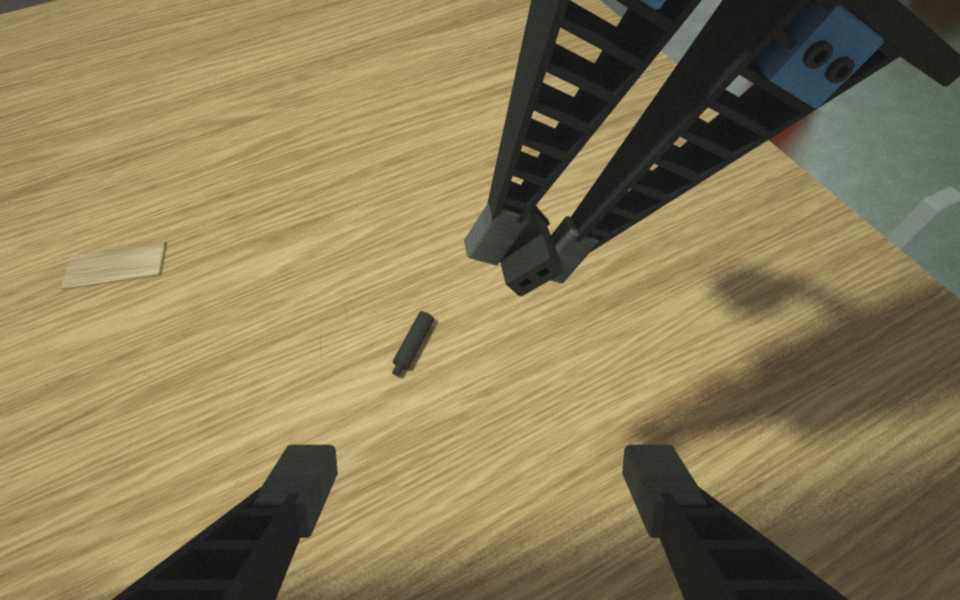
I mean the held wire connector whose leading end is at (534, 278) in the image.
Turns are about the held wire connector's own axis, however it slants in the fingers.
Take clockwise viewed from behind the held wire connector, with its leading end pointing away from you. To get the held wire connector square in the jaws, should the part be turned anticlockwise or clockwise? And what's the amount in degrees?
Clockwise, 26.2 degrees
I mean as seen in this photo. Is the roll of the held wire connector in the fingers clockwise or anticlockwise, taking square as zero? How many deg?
Clockwise, 26.2 degrees
